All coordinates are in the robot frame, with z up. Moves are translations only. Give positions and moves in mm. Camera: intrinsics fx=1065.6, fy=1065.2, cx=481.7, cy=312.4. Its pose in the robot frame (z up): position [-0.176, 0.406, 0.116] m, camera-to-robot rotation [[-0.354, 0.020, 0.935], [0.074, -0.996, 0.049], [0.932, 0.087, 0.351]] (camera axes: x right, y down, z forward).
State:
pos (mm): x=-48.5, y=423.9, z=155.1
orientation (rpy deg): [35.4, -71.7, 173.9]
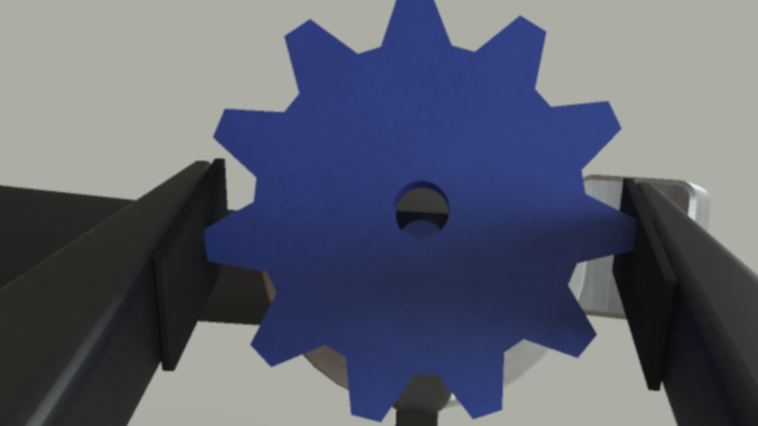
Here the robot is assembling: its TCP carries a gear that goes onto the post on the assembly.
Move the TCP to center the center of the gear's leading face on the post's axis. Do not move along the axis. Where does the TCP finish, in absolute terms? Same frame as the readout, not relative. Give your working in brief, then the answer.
Now at x=-48.5, y=423.9, z=155.1
Move by x=-0.3, y=-2.1, z=0.0
x: -48.5 - 0.3 = -48.8
y: 423.9 - 2.1 = 421.8
z: 155.1 + 0.0 = 155.1
=> x=-48.8, y=421.8, z=155.1
